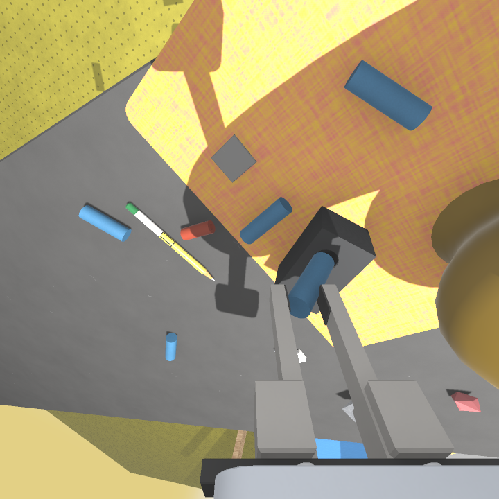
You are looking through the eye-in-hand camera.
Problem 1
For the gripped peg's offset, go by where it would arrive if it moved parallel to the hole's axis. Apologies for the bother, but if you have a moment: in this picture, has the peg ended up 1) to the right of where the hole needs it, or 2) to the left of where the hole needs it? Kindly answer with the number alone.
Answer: 2
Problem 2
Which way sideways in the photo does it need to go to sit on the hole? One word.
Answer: right
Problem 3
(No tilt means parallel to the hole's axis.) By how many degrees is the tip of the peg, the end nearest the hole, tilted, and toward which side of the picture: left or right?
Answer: 17° to the right
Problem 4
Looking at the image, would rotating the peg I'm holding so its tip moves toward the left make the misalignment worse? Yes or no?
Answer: No
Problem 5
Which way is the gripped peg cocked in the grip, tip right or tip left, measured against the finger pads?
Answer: Right
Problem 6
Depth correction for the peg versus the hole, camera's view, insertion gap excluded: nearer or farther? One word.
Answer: farther
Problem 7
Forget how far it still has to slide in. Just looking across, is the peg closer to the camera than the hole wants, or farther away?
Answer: closer
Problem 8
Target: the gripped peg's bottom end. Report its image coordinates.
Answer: x=323, y=261
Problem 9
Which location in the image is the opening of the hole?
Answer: x=325, y=260
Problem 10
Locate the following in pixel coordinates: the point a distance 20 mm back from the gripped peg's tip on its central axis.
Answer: x=313, y=278
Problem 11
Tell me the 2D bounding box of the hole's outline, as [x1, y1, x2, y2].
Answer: [313, 250, 337, 269]
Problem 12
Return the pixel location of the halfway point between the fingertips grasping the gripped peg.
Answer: x=301, y=292
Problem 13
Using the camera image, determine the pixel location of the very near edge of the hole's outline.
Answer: x=325, y=250
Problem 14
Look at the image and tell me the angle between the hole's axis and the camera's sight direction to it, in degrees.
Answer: 36°
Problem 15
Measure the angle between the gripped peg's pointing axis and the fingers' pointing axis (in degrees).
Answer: 31°
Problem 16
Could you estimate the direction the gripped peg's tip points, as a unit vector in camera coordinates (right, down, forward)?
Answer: [0.52, -0.48, 0.71]
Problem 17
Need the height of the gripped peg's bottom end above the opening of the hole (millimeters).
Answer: 11.5 mm
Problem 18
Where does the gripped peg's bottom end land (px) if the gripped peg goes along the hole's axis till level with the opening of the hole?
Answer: x=322, y=252
